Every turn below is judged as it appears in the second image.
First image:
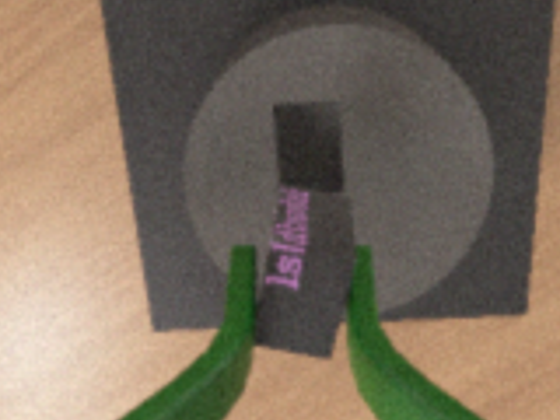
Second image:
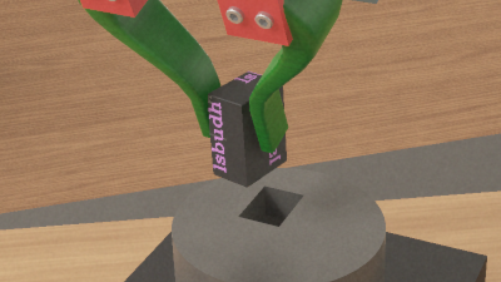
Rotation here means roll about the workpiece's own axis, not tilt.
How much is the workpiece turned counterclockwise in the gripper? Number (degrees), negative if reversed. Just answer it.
-11
